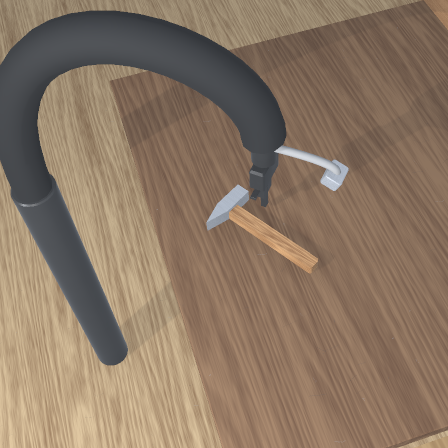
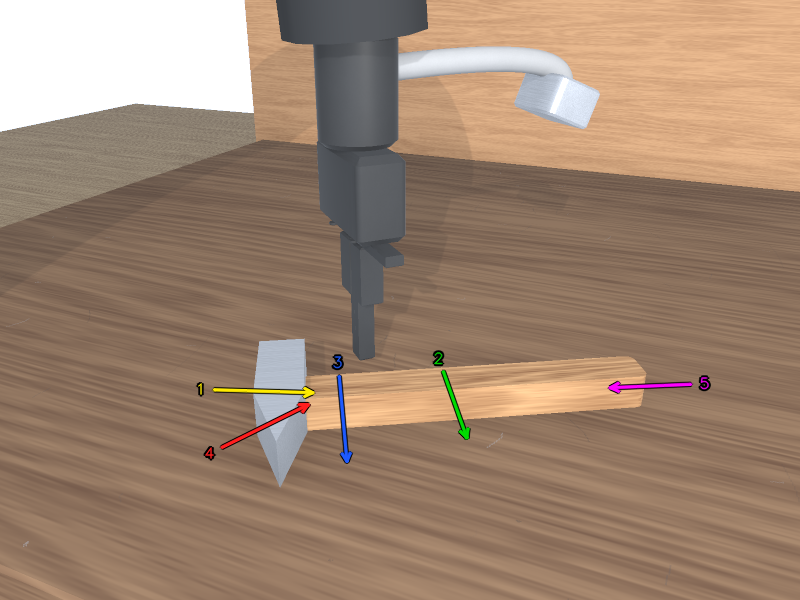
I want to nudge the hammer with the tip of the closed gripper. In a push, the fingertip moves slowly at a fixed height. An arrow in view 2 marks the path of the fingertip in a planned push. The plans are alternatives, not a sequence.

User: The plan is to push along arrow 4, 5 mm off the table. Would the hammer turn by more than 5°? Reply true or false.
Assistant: false

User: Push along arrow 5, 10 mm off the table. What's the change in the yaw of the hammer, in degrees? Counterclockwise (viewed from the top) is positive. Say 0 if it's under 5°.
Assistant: 0
